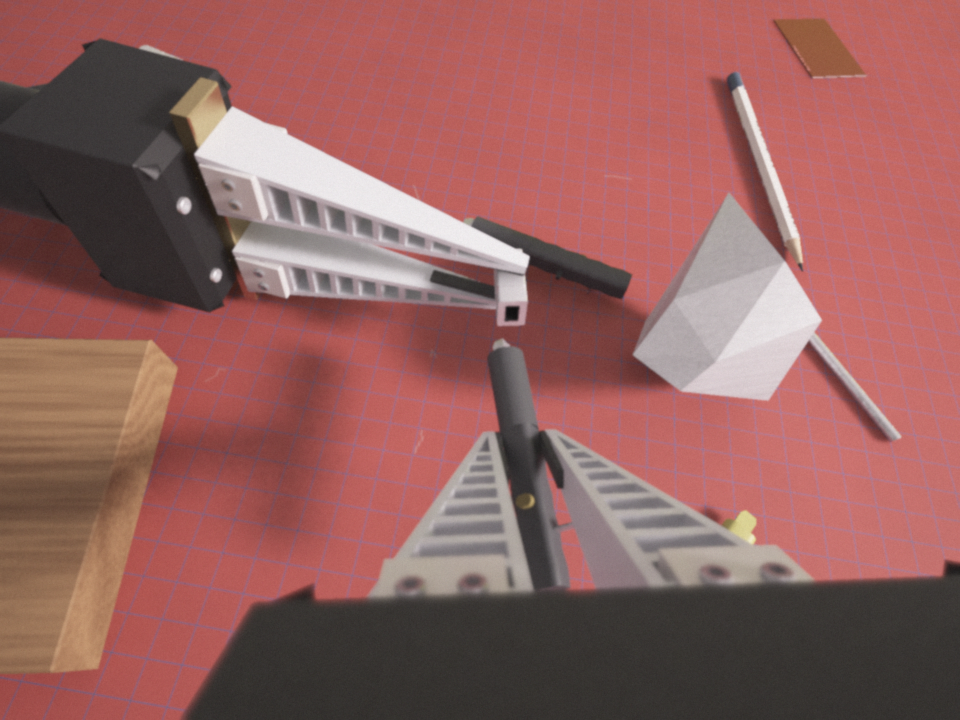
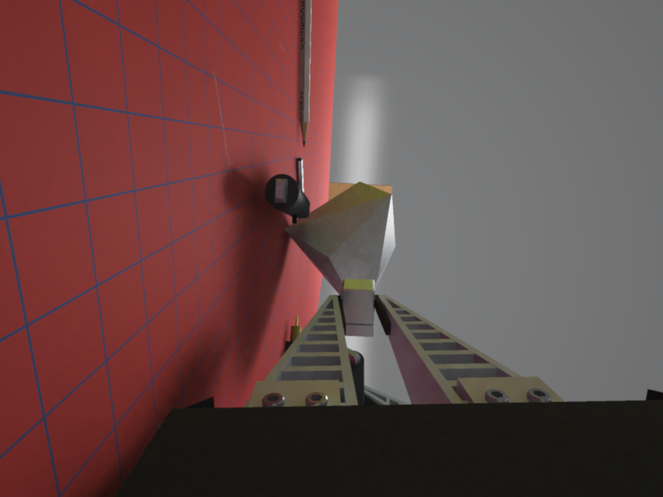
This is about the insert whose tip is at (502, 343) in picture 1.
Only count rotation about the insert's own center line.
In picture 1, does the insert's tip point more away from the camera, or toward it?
away

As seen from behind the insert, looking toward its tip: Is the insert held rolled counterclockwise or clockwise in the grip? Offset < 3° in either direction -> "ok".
counterclockwise

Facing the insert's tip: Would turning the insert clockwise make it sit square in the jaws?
no

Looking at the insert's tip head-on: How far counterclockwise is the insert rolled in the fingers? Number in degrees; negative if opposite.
-30
